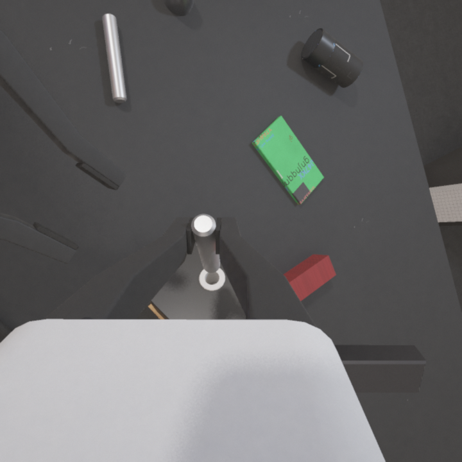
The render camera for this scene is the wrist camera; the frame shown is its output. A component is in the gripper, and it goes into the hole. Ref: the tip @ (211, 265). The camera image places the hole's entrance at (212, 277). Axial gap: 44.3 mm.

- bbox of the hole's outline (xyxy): [204, 270, 219, 284]
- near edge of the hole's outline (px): (213, 284)
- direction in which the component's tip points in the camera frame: [0.00, 0.36, 0.93]
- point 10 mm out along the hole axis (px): (211, 272)
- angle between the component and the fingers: 41°
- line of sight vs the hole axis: 22°
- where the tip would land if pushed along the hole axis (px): (215, 289)
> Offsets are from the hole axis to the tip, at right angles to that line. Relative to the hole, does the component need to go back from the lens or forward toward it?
Back from the lens, 9.4 mm.
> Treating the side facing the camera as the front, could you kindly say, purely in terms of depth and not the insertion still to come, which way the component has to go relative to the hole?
Toward the back
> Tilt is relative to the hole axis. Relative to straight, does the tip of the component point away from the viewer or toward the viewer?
away
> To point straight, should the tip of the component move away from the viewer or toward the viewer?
toward
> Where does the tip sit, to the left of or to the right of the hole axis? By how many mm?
right, 1.1 mm
